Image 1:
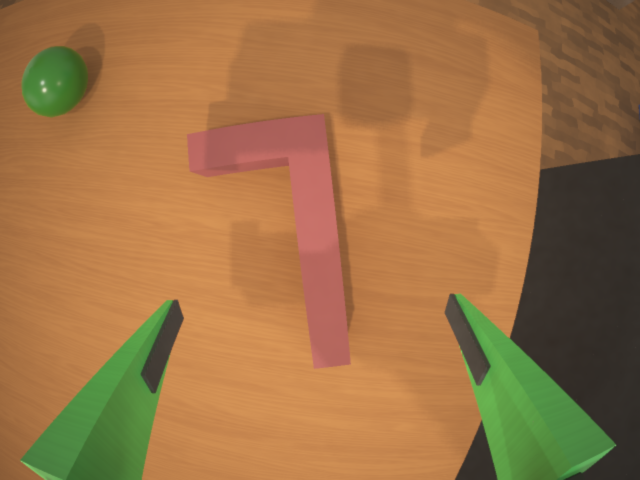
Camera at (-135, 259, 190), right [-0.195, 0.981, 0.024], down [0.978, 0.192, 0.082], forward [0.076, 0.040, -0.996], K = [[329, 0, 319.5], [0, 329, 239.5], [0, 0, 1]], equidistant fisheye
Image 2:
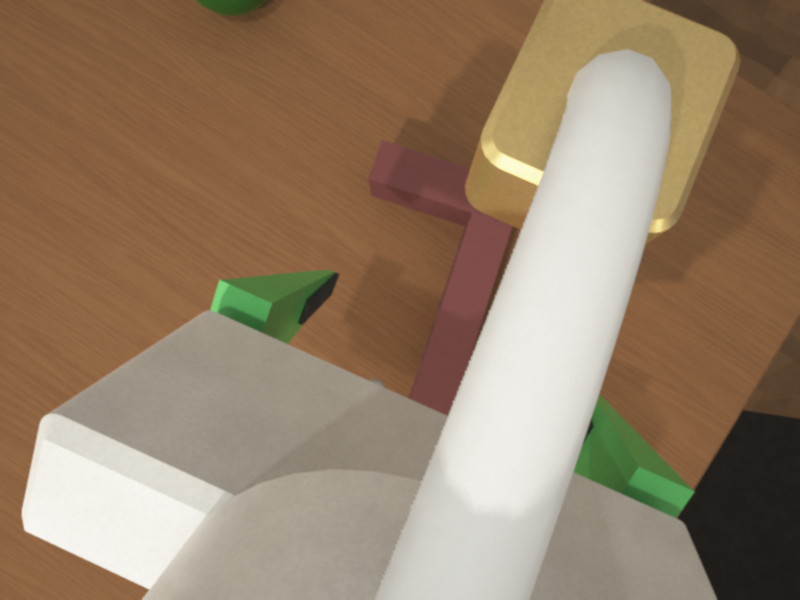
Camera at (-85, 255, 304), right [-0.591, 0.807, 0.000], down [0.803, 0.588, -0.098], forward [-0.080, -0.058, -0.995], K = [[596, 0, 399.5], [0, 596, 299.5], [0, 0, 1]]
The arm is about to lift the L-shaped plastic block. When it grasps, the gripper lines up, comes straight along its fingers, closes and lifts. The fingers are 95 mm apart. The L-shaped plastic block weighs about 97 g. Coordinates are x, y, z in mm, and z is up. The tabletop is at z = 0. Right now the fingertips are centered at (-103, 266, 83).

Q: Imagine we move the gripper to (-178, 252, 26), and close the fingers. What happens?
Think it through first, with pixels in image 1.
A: Open fingertips: (223, 130) and (405, 127)
Their height above the table: 26 mm
Way in: a finger hits the L-shaped plastic block at (218, 141).
Answer: A finger hits the L-shaped plastic block on the way in.
